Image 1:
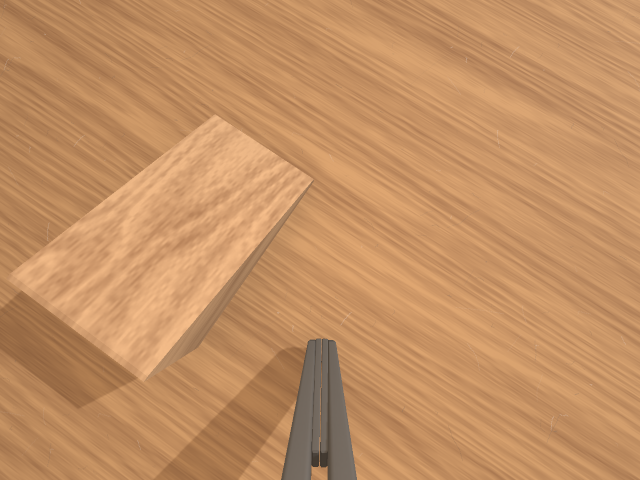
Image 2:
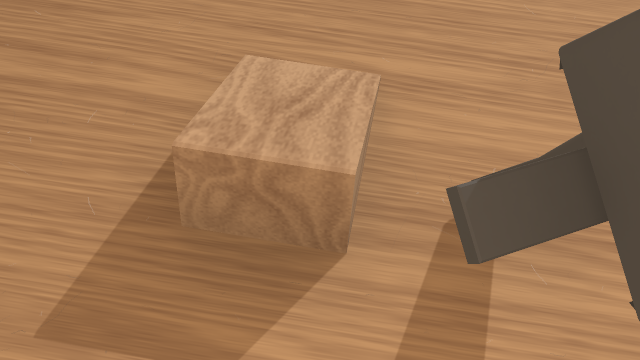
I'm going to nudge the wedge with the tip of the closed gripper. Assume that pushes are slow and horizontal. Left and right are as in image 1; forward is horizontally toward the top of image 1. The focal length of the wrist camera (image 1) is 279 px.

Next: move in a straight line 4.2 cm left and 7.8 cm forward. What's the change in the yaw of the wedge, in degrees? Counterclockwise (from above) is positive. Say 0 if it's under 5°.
38
